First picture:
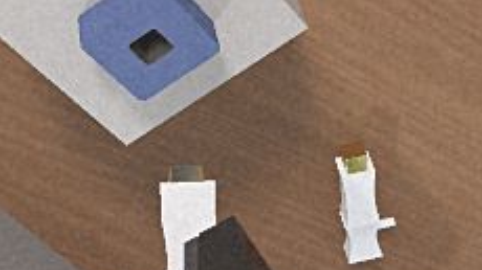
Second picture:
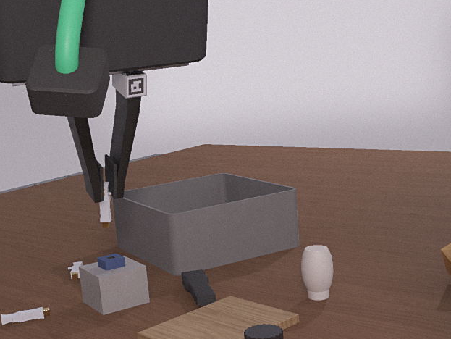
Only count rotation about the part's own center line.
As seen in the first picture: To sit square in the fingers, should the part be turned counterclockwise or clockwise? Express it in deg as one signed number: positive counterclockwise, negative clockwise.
31.4
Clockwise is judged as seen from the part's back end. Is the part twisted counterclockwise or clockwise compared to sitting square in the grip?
clockwise
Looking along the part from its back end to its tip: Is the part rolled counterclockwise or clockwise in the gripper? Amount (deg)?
clockwise, 31.4 degrees
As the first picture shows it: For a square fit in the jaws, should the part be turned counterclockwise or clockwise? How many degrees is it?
counterclockwise, 31.4 degrees
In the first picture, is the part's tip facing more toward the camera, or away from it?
away
